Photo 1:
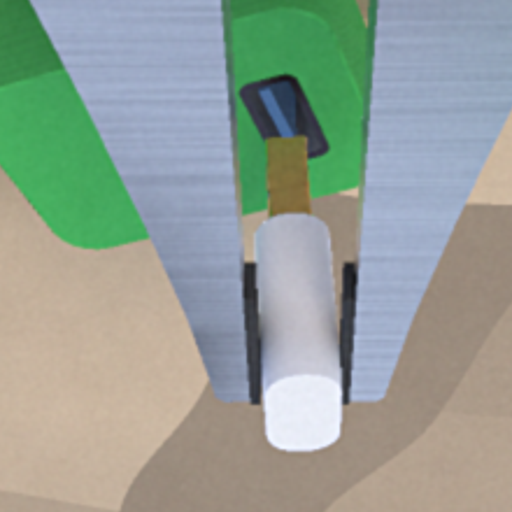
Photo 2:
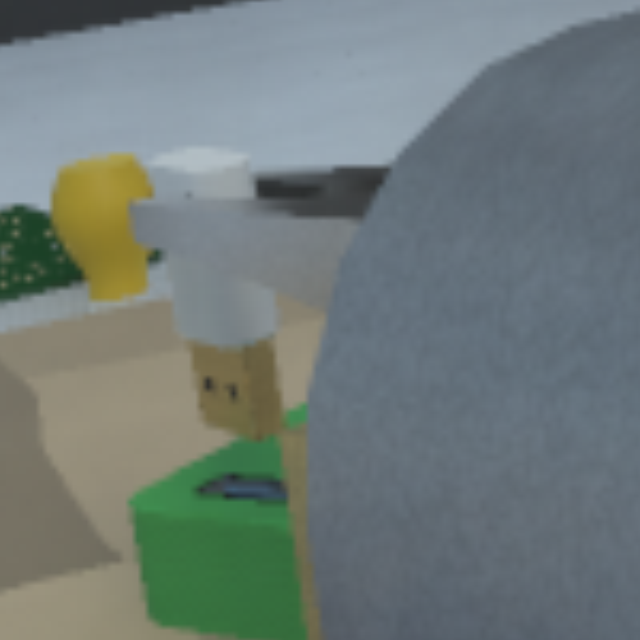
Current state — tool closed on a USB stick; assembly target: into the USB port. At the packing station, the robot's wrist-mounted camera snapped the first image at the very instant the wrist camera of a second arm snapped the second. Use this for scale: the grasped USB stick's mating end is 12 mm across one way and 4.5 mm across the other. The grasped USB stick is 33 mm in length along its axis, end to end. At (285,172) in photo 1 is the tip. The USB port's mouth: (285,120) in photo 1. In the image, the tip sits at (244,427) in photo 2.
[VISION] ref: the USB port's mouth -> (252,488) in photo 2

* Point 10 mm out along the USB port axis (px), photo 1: (287,188)
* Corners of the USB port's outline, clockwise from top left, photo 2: (199,491), (225,477), (306,485), (281,499)
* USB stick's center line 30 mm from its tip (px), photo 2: (202,185)
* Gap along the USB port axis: 8 mm
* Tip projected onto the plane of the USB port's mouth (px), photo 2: (254,488)
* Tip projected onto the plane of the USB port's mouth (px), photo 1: (284,120)

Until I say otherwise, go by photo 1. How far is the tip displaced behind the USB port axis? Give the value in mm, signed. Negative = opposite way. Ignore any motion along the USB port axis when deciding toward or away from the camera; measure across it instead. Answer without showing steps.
0

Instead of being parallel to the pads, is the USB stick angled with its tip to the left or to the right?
Left

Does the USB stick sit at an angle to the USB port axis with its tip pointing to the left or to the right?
Left

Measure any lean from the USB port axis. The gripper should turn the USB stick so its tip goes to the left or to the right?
So the tip goes to the right.

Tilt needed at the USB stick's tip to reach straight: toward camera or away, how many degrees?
Toward, 2°

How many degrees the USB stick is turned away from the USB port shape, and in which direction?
19° clockwise

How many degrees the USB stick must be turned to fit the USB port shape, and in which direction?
19° counterclockwise
